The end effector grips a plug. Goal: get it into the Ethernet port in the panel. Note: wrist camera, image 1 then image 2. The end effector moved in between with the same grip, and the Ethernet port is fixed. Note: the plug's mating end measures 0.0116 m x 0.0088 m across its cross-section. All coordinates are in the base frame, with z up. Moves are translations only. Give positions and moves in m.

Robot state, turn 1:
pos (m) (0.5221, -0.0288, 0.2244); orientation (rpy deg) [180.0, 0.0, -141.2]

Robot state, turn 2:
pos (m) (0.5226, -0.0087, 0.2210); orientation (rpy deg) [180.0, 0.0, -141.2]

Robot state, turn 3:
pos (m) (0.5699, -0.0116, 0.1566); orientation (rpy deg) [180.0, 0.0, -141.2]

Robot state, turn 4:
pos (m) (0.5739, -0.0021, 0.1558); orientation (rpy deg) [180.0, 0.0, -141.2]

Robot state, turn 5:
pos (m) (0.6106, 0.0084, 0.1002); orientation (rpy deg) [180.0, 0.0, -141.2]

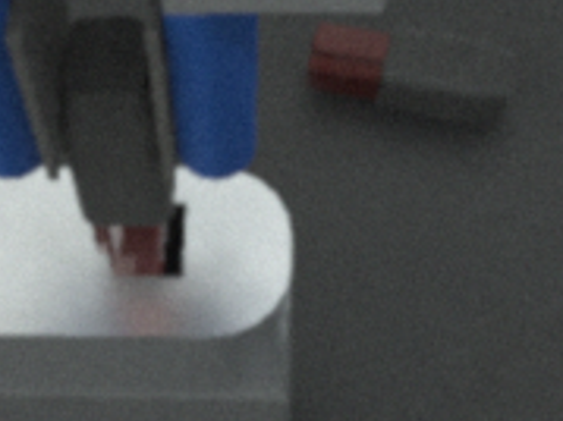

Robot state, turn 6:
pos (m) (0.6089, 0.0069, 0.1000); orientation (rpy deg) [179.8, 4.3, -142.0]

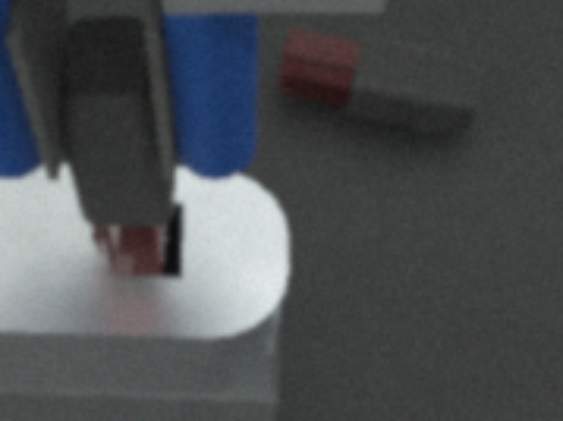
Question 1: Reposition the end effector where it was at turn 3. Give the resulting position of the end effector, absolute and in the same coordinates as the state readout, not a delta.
(0.5699, -0.0116, 0.1566)
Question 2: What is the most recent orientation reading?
[179.8, 4.3, -142.0]
